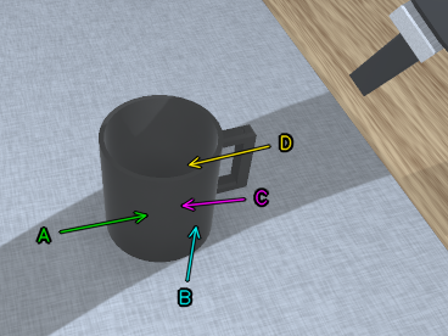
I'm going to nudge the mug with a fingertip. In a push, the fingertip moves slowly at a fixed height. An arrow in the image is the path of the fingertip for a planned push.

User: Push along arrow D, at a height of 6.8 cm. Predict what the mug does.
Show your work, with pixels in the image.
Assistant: The push goes from (269, 146) to (189, 164).
In the image, it goes mostly left.
The center of mass is at (167, 184). Projected to the push's height, it's at (168, 154).
The push's line passes below the center of mass.
Pushing left, below the center of mass, turns it clockwise.
Answer: It slides, and turns clockwise by about 15° (seen from above).
